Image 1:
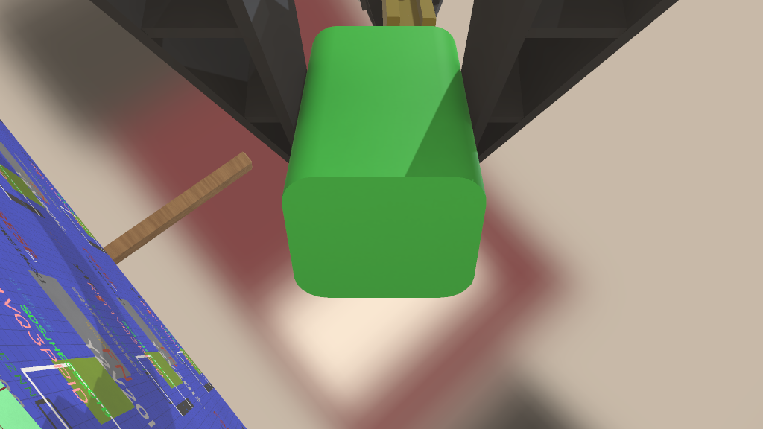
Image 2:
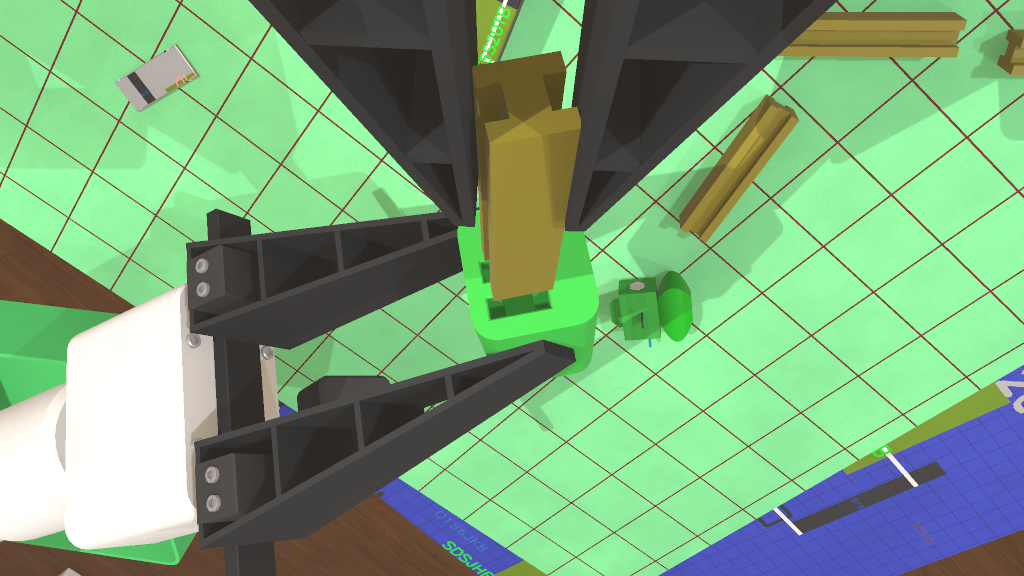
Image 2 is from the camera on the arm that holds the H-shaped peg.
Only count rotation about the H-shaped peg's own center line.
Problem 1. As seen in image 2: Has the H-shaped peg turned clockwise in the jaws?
No
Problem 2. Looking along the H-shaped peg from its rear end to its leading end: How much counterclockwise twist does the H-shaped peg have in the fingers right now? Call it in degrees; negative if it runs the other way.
+14.9
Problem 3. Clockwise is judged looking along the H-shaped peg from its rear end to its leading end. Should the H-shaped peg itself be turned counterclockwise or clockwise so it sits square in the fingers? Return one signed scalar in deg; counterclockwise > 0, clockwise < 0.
-14.9
